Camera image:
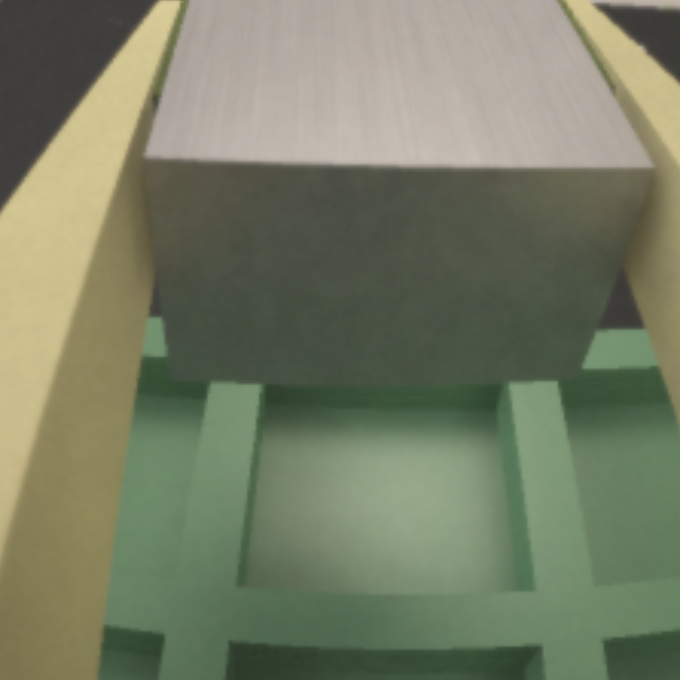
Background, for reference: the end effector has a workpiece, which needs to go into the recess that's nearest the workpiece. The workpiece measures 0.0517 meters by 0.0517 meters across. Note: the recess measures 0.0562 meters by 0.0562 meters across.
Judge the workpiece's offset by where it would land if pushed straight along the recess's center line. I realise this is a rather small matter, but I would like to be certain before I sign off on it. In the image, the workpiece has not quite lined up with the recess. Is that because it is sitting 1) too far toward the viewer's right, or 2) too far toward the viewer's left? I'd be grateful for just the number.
2

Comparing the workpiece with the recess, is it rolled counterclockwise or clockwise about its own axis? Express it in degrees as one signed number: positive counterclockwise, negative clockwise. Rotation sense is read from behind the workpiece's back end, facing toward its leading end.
+4

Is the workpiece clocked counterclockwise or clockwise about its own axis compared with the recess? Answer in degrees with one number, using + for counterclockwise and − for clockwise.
+4
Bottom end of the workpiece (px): (367, 247)
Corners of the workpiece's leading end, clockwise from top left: (208, 141), (503, 149), (577, 379), (170, 380)
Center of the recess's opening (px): (387, 472)

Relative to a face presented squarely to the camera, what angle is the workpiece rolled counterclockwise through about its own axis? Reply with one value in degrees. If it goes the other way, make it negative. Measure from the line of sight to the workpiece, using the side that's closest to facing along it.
+8

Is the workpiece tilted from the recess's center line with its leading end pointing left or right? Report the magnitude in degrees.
2° left

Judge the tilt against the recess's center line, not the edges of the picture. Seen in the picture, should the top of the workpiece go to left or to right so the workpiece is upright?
left

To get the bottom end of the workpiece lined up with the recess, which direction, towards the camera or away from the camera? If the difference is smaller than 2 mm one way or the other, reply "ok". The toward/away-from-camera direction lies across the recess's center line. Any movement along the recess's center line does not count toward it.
Away

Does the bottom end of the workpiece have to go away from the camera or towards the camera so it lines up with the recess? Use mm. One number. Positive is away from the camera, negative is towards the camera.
+3.0
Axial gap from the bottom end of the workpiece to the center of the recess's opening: 66.8 mm
